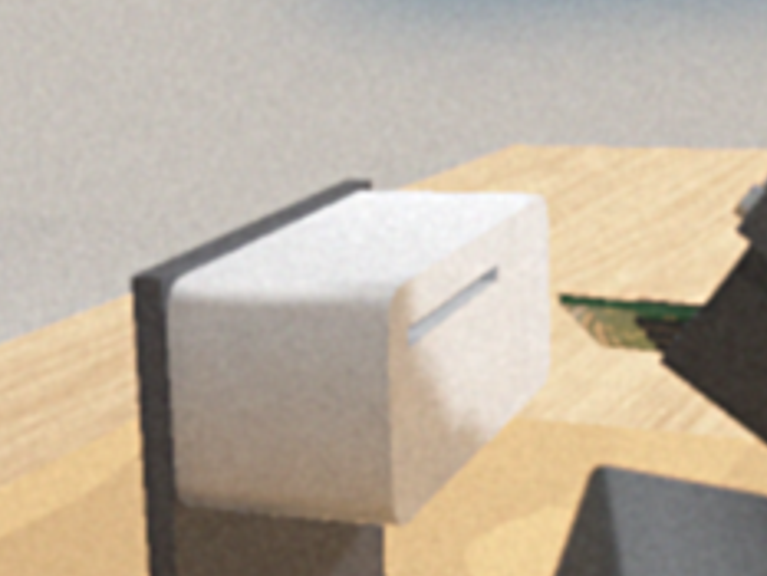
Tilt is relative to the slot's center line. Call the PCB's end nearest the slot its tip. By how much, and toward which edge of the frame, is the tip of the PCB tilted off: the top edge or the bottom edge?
3° toward the top edge
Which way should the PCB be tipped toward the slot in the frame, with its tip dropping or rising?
dropping
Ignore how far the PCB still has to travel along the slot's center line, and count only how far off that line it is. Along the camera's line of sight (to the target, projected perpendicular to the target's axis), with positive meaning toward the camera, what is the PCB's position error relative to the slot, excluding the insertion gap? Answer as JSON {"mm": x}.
{"mm": 7.1}
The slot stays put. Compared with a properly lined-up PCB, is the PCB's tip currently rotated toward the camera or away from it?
The tip is rotated 4° toward the camera.
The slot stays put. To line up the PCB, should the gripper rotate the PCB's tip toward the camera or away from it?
Rotate the tip 4° away from the camera.
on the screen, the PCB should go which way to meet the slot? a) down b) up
b
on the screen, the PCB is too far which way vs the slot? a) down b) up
a
